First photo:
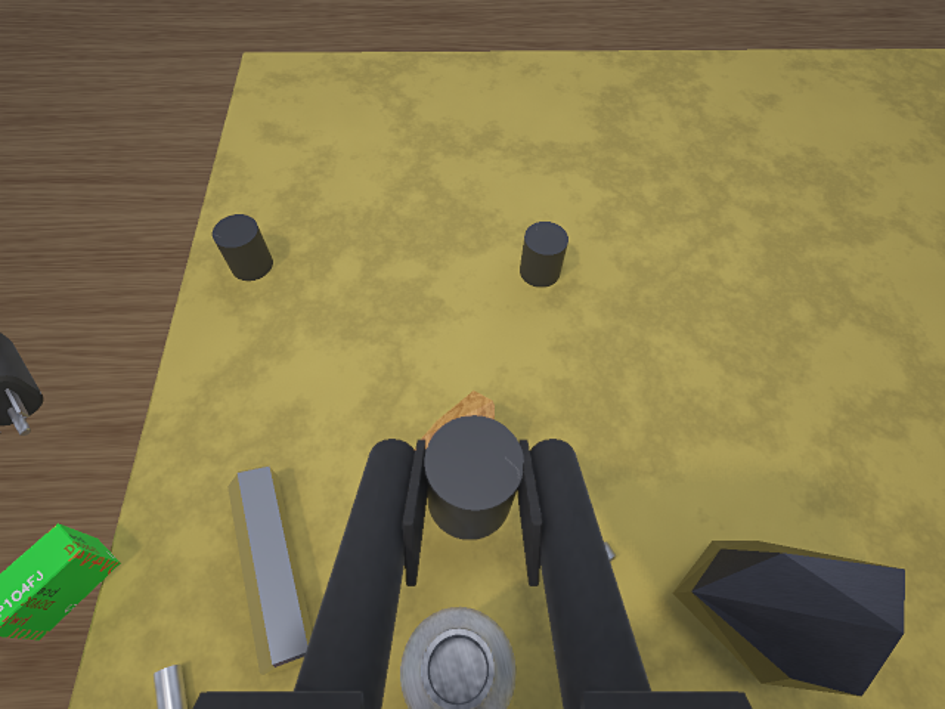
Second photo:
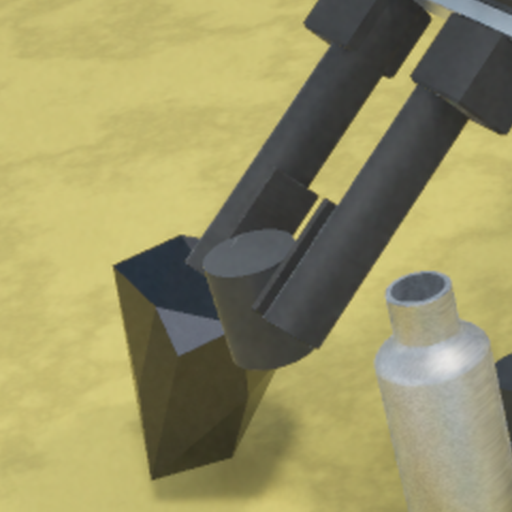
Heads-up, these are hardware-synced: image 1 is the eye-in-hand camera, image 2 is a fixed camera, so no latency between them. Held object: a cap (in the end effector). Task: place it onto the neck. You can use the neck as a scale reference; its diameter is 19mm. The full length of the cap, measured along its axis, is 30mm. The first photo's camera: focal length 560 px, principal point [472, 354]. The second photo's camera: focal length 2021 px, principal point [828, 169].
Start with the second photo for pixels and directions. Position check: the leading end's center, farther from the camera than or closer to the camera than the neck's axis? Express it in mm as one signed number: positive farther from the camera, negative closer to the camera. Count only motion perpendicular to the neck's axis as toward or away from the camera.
-15.9
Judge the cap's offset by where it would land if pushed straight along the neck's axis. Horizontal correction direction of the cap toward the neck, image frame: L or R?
R
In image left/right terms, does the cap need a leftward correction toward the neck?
No
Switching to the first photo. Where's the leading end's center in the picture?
[469, 497]
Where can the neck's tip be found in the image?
[458, 668]
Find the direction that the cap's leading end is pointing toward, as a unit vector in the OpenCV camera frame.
[-0.05, 0.52, 0.85]
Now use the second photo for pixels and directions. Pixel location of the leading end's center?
[277, 346]
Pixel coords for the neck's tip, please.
[417, 287]
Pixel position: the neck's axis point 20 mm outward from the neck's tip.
[404, 226]
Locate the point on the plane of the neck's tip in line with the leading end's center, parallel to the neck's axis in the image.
[278, 350]
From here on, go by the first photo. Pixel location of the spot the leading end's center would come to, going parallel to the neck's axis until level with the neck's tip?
[469, 498]
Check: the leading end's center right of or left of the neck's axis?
Right
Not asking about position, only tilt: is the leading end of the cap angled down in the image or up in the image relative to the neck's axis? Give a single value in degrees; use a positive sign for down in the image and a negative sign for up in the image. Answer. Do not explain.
1
